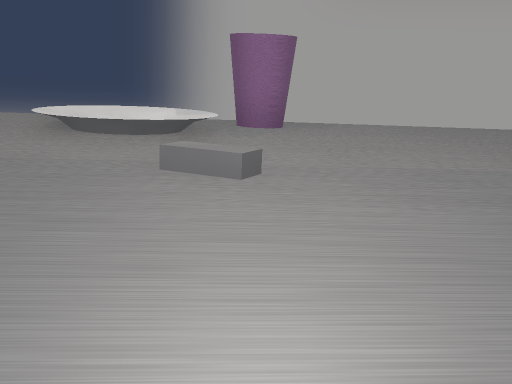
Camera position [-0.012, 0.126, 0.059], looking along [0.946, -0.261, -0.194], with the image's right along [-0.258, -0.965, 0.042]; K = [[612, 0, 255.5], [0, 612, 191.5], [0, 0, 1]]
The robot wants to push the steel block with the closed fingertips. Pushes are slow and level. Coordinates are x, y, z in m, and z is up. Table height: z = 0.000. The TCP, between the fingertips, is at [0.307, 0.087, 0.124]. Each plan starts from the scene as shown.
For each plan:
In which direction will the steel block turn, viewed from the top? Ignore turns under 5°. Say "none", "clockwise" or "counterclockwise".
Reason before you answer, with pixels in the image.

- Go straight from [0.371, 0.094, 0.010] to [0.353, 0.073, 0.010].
Center of mass: [210, 159]
Path: [141, 146] to [180, 151]
Looking along the push, its line passes 0.002 m left of the center of mass.
That leaves almost no lever to turn it.
Answer: none

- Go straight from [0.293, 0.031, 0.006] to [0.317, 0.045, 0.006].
Center of mass: [210, 159]
Path: [276, 174] to [238, 167]
The line of the push goes through the center of mass.
That leaves almost no lever to turn it.
Answer: none

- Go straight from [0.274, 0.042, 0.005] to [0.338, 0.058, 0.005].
Center of mass: [210, 159]
Path: [264, 183] to [210, 163]
The line of the push goes through the center of mass.
The fingertip meets that side 54° from head-on, so it slides along it, and the force ends up right of the center of mass.
That turns it counterclockwise.
Answer: counterclockwise
